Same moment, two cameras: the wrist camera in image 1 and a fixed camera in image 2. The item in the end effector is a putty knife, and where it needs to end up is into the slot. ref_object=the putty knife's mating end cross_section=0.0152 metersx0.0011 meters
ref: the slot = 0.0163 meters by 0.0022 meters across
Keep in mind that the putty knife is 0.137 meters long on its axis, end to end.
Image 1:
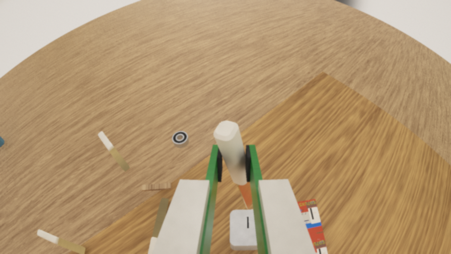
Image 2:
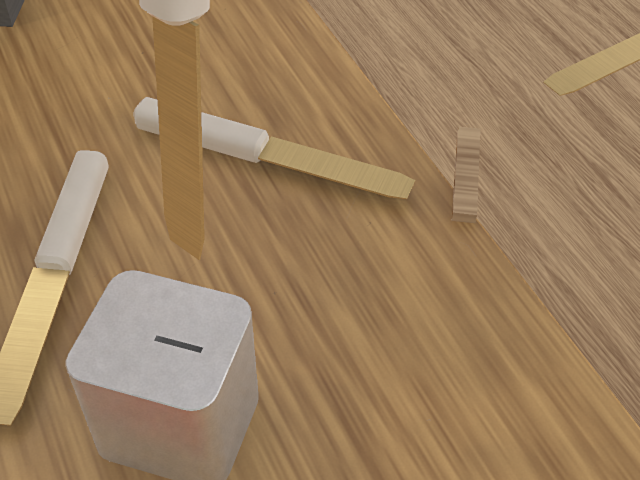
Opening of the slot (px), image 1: [247, 222]
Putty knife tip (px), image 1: [250, 204]
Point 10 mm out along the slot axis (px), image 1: [248, 220]
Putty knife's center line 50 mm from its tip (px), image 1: [245, 187]
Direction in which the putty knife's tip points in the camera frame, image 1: [0.19, 0.64, 0.74]
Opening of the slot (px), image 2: [178, 344]
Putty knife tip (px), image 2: [185, 249]
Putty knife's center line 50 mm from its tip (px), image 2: [178, 94]
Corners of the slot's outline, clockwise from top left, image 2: [156, 335], [203, 347], [200, 353], [153, 340]
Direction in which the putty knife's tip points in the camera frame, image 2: [-0.06, 0.76, 0.64]
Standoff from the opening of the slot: 51.3 mm
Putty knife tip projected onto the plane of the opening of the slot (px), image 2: [201, 351]
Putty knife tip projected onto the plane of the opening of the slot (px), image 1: [248, 216]
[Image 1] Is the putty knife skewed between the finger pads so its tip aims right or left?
Right
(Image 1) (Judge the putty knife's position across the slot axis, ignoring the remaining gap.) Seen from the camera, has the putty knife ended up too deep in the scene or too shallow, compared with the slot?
Too deep
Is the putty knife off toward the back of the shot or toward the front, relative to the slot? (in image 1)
Toward the back
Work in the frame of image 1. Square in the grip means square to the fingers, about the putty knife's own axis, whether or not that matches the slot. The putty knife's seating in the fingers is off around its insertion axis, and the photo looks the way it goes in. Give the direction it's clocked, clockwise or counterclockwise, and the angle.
clockwise, 26°
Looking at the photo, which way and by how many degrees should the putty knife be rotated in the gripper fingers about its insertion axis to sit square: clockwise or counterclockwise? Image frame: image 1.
counterclockwise, 26°
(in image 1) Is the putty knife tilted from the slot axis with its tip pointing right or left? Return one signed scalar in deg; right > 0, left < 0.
10
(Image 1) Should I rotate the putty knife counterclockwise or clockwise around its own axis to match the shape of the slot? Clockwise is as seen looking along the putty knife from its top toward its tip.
Counterclockwise
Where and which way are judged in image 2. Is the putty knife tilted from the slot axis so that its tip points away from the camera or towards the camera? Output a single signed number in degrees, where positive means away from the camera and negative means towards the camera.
-9
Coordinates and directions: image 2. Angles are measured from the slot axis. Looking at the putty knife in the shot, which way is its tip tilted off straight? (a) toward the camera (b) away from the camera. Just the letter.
a
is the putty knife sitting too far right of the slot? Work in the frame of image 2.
yes
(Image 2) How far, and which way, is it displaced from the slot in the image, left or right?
6.9 mm right
